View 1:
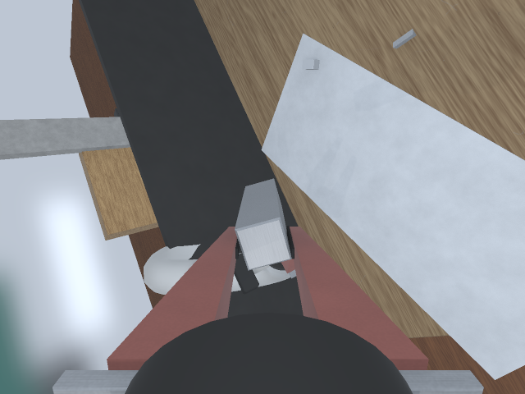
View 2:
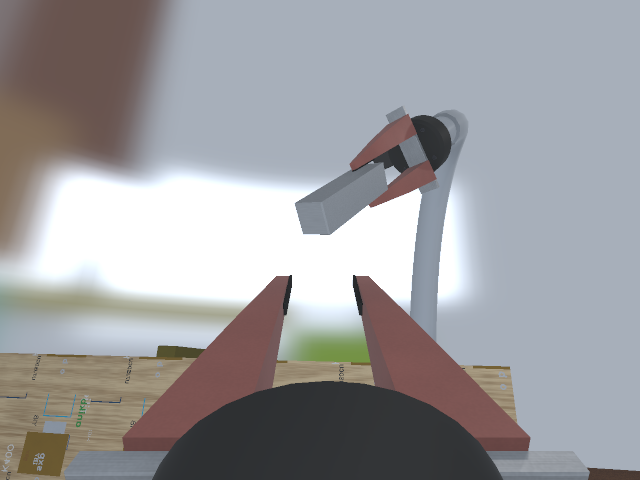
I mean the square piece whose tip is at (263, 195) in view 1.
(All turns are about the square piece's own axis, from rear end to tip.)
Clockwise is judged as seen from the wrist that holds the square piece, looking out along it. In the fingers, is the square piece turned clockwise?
no
